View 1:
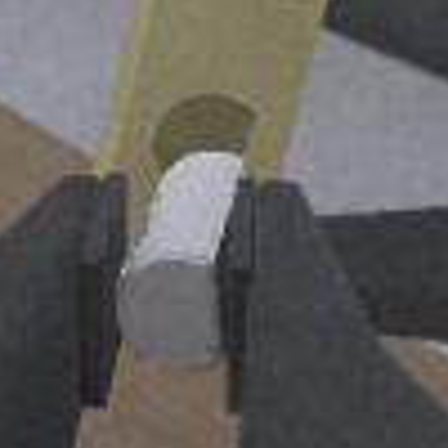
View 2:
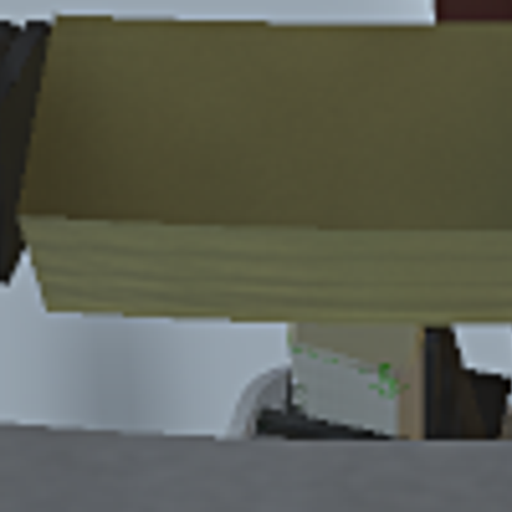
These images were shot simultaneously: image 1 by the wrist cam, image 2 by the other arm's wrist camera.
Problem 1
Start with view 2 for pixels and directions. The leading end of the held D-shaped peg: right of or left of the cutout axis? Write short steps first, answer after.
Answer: Leading end at (355, 329), cutout at (330, 253)
Gap along the axis ≈ 10.5 mm
Pushed straight in, it lands at (352, 267)
Its miss has a component of 20.5 px right
Scale that way ≈ 12.81 px/mm
Offset = 20.5 / 12.81 = 1.6 mm
So: Right
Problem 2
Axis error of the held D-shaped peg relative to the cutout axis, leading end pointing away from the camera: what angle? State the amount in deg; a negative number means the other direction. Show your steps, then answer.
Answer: Leading end at (355, 329)
20 mm back along its center line: (360, 417)
If it were straight, that would be at (360, 430)
The difference has a component of 12.5 px away from the camera
At about 9.32 px/mm, that's 12.5 / 9.32 = 1.3 mm
Its tail end leans asin(1.3 / 20) = 4° that way, so its leading end points towards the camera
So: -4
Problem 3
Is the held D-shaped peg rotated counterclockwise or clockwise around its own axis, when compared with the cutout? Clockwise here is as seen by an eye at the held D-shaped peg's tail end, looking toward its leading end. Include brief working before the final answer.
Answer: Across its leading end, its midline runs from (298, 312) to (412, 346)
Matched to the cutout, that would run from (294, 328) to (415, 330)
So it's rolled about 18° counterclockwise
So: Counterclockwise
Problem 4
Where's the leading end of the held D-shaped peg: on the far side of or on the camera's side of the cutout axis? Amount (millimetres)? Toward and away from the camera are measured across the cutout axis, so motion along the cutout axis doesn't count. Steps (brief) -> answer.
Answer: View 2: leading end at (355, 329), cutout at (330, 253)
View 1: leading end at (215, 203), cutout at (211, 148)
Let g be the gap along the axis, d the offset away from view 2's camera, and s the offset to the right in view 2
s ≈ 1.6 mm
In view 2 it looks 6.7 mm out along the axis: 0.52 g - 0.85 d + 0.01 s = 6.7
In view 1 it looks 1.2 mm across the axis (right is positive): -0.99 d - 0.17 s = 1.2
Solving: g = 10.4 mm, d = -1.5 mm
So: Camera's side, 1.5 mm
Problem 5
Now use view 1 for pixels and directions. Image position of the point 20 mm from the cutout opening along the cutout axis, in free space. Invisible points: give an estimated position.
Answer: (200, 221)
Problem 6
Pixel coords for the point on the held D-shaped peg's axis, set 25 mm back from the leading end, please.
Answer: (180, 307)
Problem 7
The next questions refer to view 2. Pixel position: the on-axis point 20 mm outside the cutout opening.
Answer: (338, 367)
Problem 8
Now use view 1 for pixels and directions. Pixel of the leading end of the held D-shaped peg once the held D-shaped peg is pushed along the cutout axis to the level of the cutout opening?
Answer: (220, 166)
